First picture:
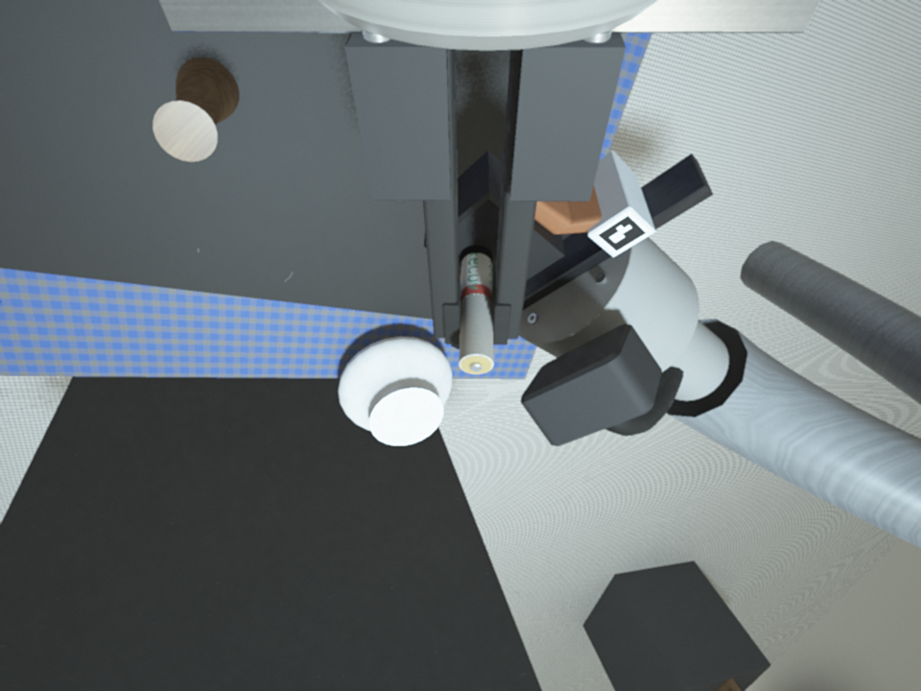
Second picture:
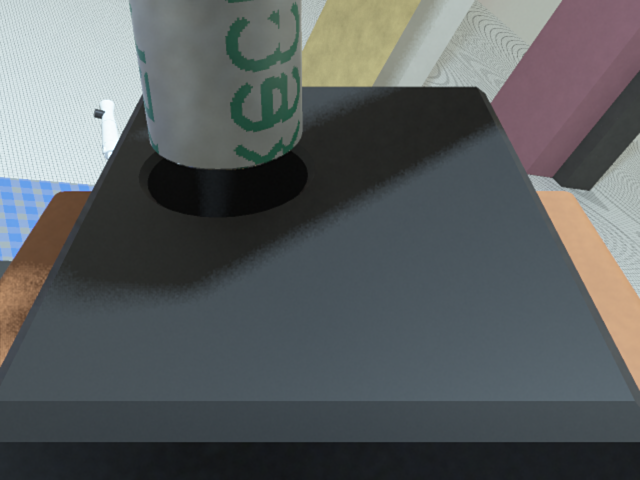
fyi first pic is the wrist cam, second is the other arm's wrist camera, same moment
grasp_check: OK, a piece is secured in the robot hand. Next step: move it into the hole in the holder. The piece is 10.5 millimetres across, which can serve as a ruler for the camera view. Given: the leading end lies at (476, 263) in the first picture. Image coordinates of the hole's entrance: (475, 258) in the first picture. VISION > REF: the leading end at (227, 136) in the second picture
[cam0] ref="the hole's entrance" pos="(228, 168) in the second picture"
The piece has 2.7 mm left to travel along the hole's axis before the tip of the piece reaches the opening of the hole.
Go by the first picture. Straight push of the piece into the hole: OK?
Yes. It's lined up and straight, so push it straight in.
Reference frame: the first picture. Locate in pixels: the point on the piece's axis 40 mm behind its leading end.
(476, 354)
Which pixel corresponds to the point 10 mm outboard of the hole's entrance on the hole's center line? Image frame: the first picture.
(475, 278)
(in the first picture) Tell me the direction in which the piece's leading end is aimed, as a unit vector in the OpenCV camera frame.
[0.02, -0.80, 0.60]
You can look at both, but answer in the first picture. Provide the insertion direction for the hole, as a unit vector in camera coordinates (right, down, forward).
[0.02, -0.80, 0.60]
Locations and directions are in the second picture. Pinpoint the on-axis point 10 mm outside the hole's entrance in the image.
(216, 31)
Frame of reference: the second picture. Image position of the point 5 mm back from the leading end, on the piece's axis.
(221, 67)
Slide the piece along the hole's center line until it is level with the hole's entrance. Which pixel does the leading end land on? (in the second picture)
(229, 170)
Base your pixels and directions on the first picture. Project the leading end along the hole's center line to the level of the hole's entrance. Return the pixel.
(476, 258)
